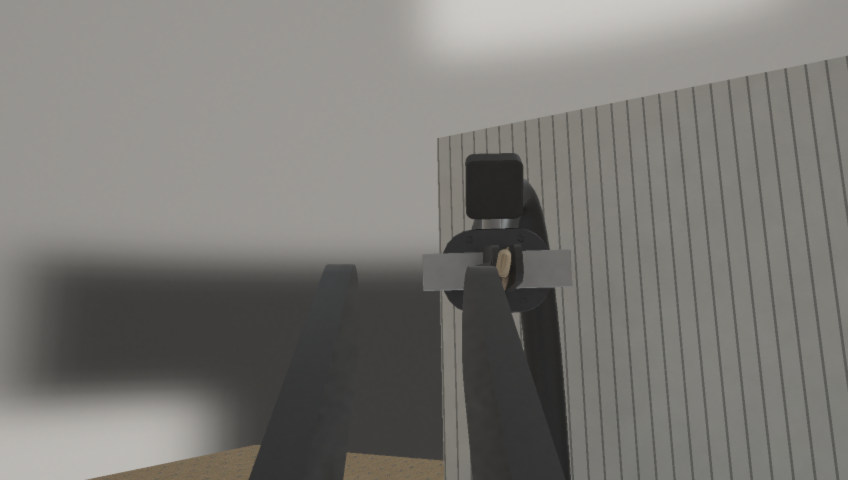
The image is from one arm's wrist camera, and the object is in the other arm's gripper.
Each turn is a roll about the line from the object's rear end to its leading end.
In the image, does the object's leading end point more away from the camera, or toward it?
toward
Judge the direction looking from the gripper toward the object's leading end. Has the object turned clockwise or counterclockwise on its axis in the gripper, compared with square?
counterclockwise
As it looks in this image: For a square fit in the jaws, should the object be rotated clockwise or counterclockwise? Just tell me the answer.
counterclockwise
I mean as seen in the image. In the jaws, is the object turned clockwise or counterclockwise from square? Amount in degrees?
12° clockwise
